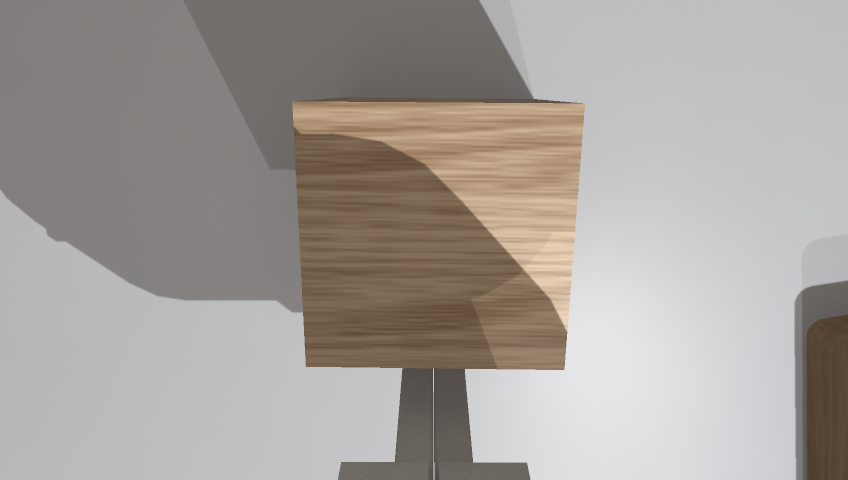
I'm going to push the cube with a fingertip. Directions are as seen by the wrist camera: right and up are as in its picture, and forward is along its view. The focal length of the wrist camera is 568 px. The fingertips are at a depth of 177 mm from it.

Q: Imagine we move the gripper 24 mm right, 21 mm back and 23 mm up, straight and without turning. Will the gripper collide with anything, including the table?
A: Yes

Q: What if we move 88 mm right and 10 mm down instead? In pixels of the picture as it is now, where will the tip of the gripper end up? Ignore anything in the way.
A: (717, 393)
